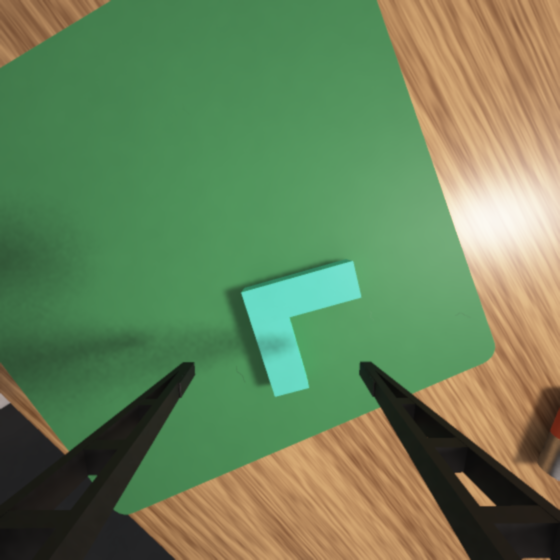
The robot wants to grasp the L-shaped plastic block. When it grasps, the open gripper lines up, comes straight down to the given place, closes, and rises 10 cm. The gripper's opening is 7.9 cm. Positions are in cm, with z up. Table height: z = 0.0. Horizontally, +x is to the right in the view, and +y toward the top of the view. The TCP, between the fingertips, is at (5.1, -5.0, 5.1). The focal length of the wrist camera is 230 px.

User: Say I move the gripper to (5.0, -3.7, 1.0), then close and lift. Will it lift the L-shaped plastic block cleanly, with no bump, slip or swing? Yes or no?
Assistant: Yes
